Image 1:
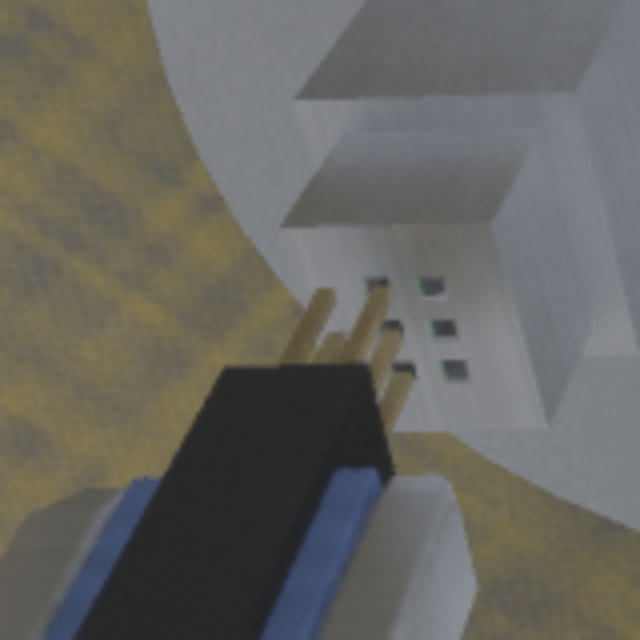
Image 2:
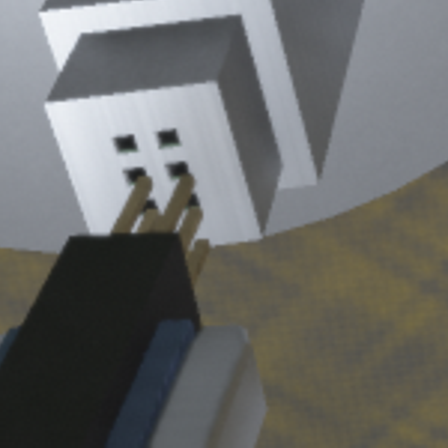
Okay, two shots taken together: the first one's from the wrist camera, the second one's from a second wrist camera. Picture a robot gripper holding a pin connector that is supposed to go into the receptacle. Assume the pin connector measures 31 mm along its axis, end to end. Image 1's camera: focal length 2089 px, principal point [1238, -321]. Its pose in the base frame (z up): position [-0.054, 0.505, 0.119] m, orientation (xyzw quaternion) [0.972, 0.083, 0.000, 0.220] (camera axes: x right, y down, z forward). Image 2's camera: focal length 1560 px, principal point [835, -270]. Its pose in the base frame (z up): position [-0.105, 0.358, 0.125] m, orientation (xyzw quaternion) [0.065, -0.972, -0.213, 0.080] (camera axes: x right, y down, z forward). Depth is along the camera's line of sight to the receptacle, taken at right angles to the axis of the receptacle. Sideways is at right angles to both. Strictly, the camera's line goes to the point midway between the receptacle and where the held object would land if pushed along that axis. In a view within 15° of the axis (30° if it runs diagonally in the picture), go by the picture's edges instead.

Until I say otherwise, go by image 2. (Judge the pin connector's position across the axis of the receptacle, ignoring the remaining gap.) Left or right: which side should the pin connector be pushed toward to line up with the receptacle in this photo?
left

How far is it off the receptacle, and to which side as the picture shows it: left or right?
1.8 mm to the right

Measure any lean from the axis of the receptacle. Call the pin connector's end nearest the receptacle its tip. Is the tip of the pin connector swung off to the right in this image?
Yes.

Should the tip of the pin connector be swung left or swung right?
It should be swung left.

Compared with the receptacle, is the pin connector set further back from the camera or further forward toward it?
Further back

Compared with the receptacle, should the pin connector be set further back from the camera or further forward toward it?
Further forward
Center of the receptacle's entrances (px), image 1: [416, 331]
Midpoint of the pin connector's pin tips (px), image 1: [365, 336]
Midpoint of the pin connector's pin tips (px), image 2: [175, 212]
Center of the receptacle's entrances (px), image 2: [156, 173]
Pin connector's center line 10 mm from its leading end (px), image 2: [116, 339]
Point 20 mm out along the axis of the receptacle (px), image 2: [53, 441]
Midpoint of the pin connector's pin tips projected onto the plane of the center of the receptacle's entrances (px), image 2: [183, 190]
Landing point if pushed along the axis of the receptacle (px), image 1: [383, 306]
